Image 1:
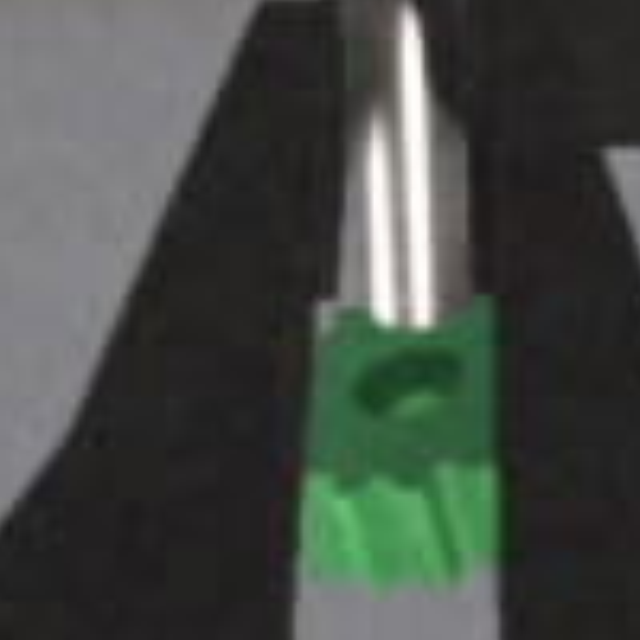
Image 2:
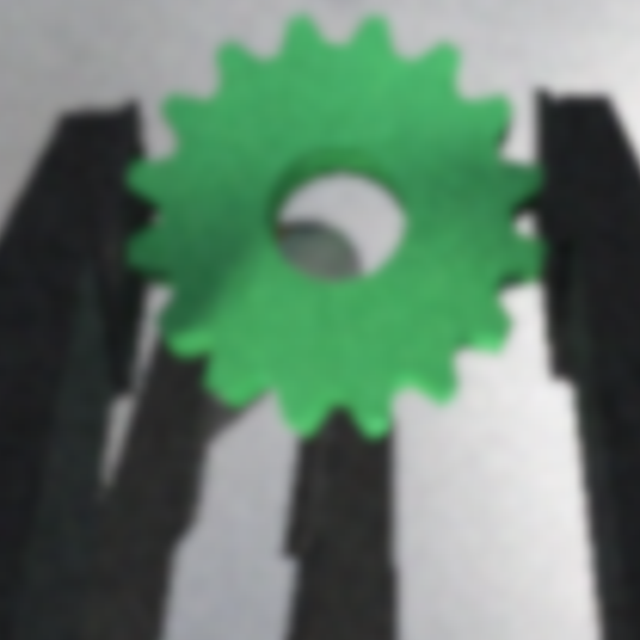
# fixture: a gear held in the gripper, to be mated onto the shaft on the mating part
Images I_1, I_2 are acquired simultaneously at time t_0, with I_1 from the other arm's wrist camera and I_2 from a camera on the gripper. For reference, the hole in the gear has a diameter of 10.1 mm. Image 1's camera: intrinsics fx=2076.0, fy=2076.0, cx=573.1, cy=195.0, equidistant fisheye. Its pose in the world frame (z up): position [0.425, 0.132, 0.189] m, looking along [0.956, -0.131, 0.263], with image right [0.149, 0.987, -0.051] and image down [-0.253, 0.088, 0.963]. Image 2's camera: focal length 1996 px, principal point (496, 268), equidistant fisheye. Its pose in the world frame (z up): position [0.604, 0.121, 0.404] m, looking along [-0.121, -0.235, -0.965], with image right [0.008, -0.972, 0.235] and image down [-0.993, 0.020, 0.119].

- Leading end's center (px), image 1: (407, 382)
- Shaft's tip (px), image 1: (416, 305)
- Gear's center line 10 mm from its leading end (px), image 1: (434, 473)
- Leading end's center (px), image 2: (341, 239)
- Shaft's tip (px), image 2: (309, 271)
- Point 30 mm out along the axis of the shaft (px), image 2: (371, 199)
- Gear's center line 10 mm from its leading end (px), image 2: (335, 215)
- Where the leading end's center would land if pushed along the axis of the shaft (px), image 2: (324, 258)
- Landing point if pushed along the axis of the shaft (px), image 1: (404, 297)
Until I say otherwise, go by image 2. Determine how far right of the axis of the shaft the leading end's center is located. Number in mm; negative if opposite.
1.3
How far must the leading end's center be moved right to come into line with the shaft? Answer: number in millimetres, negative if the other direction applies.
-1.3
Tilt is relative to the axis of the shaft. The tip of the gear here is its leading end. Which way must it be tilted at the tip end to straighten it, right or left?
left
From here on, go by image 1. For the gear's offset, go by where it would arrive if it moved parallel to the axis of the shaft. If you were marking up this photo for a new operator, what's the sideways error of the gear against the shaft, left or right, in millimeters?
Left, 1.0 mm
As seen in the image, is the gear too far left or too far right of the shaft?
Too far left
